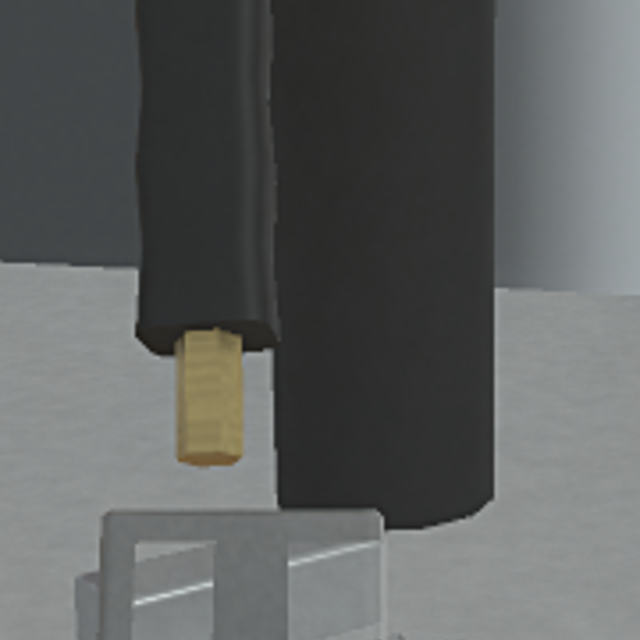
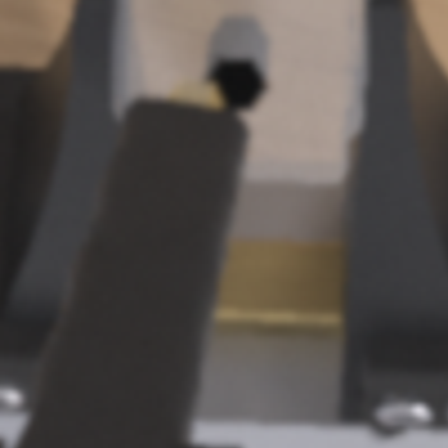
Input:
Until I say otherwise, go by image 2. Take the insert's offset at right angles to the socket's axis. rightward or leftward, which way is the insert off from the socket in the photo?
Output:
leftward
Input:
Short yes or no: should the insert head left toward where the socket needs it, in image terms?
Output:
No
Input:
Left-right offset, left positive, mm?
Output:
3 mm
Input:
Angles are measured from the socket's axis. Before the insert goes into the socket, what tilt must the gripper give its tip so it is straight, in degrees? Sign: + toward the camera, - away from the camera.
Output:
+3°
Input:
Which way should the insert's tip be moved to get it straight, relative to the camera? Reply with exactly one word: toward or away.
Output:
toward
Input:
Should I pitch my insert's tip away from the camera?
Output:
No.
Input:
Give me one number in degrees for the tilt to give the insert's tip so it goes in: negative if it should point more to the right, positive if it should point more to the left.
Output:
+3°
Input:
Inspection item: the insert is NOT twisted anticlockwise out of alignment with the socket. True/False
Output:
True
